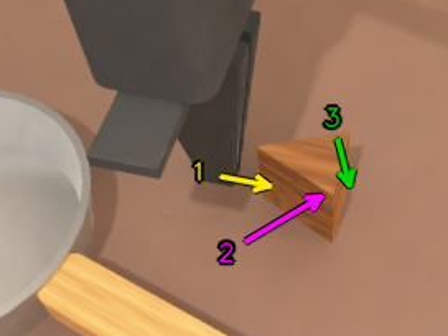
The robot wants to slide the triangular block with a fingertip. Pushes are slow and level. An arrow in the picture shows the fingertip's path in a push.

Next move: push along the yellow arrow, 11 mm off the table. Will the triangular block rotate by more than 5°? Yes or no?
No
